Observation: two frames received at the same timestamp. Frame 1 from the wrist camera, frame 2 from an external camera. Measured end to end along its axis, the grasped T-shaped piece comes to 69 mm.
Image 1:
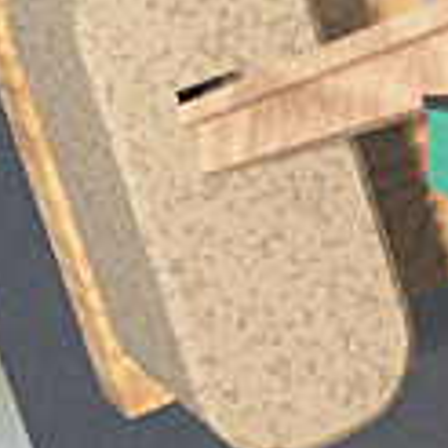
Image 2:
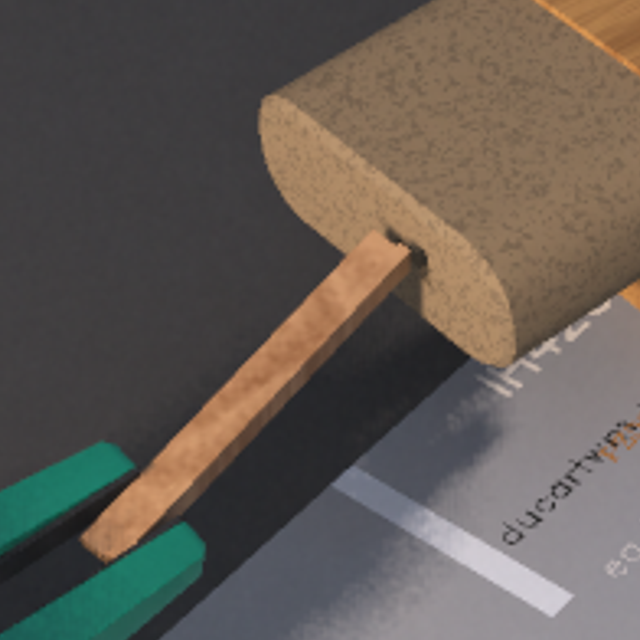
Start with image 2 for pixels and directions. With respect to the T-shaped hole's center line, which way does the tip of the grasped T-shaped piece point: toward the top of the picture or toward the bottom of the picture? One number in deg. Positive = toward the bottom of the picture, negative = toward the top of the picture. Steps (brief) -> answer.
Tip at (391, 247)
50 mm back along its center line: (185, 466)
If it were straight, that would be at (137, 405)
The difference has a component of 76.2 px toward the bottom of the picture
At about 6.57 px/mm, that's 76.2 / 6.57 = 11.6 mm
Its back end leans asin(11.6 / 50) = 13° that way, so its tip points toward the top of the picture
Final answer: -13

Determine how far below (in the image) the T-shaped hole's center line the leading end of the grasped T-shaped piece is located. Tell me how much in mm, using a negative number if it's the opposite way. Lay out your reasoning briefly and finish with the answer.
Tip at (391, 247), T-shaped hole at (413, 257)
Gap along the axis ≈ 2.4 mm
Pushed straight in, it lands at (403, 239)
Its miss has a component of 20.0 px toward the top of the picture
Scale that way ≈ 6.26 px/mm
Offset = 20.0 / 6.26 = 3.2 mm
Final answer: -3.2

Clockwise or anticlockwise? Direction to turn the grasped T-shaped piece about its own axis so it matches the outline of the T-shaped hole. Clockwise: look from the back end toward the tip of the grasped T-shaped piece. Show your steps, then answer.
Across its tip, its midline runs from (373, 233) to (409, 261)
Matched to the T-shaped hole, that would run from (373, 237) to (409, 256)
So it's rolled about 19° clockwise
Final answer: Anticlockwise

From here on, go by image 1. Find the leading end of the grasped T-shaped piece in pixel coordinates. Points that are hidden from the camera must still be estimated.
(211, 140)

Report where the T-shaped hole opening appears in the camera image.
(219, 113)

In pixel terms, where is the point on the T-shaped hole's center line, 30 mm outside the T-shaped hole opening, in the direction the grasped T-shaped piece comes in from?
(303, 133)

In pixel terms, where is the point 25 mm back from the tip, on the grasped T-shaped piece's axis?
(304, 107)

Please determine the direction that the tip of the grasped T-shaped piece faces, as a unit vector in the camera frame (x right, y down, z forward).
[-0.51, 0.18, 0.84]

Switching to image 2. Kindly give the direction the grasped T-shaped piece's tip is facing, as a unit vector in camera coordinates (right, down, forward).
[0.58, -0.71, 0.39]

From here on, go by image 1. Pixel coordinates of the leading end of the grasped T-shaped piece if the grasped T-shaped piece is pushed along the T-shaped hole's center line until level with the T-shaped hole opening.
(205, 138)
